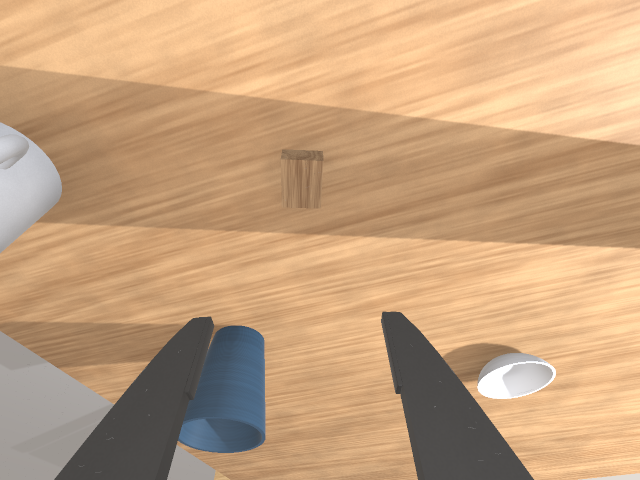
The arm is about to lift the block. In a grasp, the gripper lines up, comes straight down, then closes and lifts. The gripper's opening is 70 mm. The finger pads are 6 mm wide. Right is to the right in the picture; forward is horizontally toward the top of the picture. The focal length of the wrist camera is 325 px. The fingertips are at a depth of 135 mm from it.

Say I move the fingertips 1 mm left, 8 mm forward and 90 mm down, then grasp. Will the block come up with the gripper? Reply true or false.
false

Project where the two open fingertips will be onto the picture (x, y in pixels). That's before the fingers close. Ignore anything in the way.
[243, 193] and [356, 189]

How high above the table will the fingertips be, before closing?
28 mm

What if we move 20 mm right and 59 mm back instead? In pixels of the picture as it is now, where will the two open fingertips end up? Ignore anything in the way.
[274, 389] and [406, 385]

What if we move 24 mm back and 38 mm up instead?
[202, 445] and [390, 439]
